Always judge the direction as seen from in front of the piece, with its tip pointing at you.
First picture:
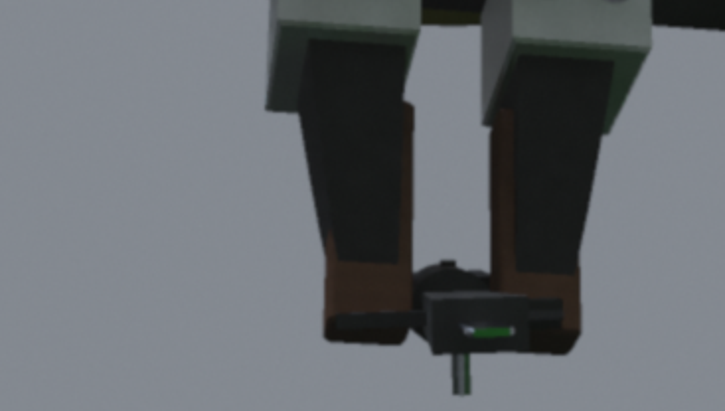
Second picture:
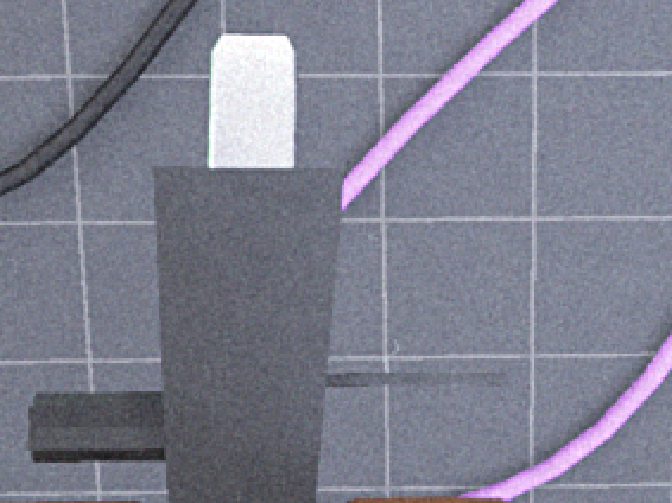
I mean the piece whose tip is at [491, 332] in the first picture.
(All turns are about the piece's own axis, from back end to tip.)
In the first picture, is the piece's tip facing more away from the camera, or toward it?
Toward
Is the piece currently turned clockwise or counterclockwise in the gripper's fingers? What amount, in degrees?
5° counterclockwise
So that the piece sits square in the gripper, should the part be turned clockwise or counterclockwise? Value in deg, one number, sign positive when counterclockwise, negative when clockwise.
-5
